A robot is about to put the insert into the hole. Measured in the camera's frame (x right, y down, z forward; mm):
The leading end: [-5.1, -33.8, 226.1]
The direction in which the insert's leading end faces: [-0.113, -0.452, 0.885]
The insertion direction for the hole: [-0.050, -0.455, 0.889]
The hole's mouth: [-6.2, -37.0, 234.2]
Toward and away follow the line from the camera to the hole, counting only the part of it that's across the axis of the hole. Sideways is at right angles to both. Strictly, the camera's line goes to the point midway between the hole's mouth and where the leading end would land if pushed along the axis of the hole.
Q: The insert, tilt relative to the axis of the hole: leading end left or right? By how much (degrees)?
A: 4 degrees left

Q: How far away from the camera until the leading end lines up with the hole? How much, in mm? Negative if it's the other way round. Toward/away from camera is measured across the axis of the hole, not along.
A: 0.8

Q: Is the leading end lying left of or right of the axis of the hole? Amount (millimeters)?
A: 0.7 mm right
